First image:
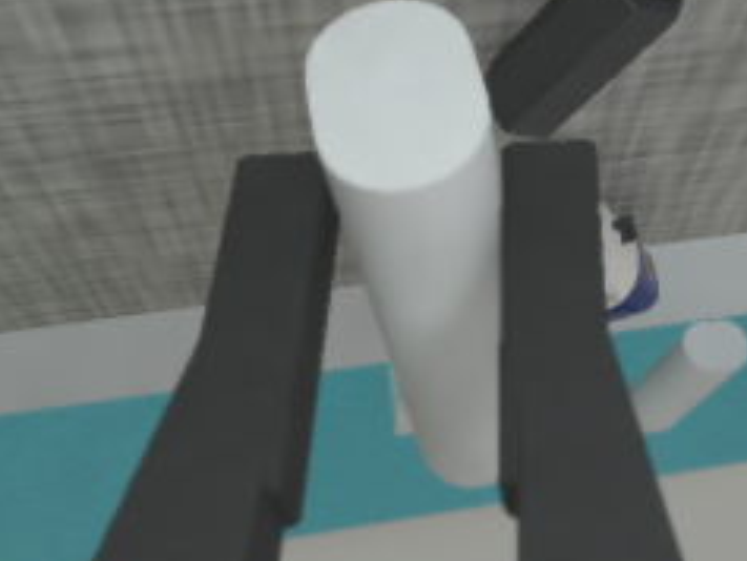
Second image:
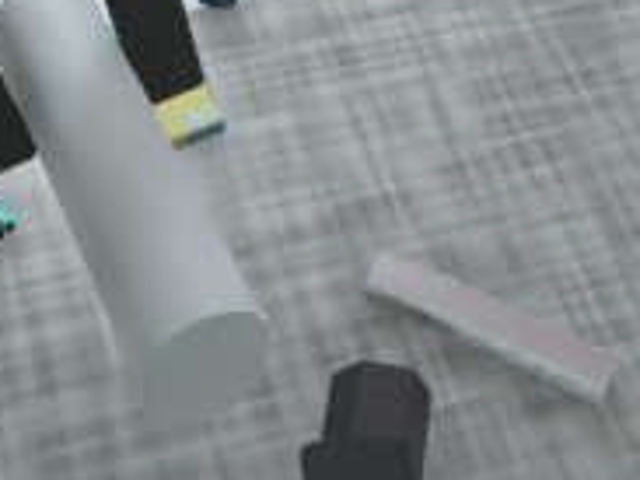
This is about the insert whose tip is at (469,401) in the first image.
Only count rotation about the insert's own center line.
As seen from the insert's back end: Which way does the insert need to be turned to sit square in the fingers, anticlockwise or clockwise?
Clockwise

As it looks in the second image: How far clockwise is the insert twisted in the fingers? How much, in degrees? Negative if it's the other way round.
+15

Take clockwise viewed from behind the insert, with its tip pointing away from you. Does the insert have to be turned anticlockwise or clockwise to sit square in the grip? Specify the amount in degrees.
15° clockwise

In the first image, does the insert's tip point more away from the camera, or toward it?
Away

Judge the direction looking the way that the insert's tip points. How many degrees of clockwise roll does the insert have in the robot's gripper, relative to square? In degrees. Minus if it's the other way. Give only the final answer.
-15
